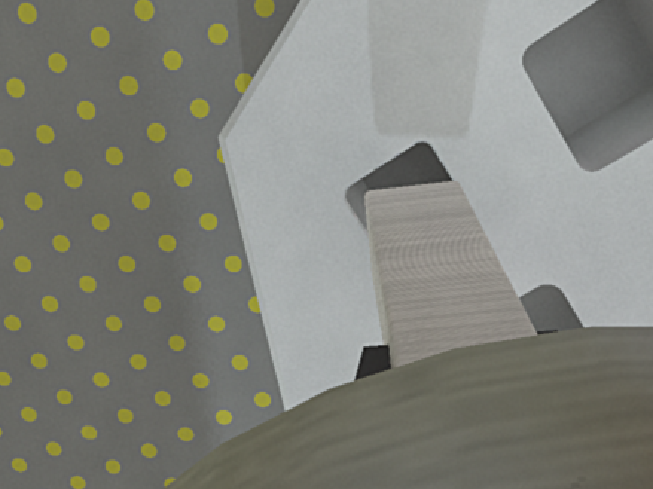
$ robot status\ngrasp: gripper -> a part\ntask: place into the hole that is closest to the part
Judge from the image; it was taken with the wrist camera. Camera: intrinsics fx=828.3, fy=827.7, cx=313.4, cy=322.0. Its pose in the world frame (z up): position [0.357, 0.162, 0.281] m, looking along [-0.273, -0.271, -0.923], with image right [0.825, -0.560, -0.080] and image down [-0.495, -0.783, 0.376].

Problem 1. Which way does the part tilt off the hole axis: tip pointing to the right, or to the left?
left
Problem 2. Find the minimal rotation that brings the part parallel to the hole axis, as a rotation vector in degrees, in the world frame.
[-7, -1, 0]
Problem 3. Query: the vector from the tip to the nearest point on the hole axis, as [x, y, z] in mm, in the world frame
[0.0, 1.4, 0.0]
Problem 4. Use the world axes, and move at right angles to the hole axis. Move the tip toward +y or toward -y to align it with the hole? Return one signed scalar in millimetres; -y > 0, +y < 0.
-1
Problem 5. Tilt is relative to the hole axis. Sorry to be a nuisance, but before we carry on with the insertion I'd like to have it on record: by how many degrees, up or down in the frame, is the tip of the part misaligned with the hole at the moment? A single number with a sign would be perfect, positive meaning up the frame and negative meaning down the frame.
+5.3°
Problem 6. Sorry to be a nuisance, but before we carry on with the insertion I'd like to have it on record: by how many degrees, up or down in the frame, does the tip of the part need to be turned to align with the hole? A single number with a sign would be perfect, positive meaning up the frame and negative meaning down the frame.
-5.3°
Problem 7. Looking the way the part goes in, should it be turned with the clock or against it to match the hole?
Against it
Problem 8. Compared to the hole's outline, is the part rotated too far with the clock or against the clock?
with
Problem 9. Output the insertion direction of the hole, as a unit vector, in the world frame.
[0.00, 0.00, -1.00]
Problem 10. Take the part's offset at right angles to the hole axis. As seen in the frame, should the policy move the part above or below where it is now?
Above
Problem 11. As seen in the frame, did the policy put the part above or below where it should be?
Below
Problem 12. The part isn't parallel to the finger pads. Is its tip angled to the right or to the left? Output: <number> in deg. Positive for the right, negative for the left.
-2.4
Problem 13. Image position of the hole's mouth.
(409, 206)
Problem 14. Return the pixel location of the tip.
(414, 229)
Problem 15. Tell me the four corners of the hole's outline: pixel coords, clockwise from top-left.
(340, 192), (425, 137), (477, 220), (393, 271)
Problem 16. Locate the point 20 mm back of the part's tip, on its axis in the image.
(426, 266)
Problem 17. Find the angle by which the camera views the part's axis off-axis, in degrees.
22.2
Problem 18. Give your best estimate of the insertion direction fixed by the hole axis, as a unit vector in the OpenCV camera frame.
[0.08, -0.38, 0.92]
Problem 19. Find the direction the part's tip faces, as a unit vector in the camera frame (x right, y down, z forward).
[0.00, -0.46, 0.89]
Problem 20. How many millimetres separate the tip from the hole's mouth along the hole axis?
Hard to tell from nearly end-on: probably 2 to 22 mm. A side view would help.
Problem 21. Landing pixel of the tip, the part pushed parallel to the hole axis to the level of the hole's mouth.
(412, 211)
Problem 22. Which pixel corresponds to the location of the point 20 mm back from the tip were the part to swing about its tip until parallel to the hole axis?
(418, 257)
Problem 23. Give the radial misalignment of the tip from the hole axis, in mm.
1
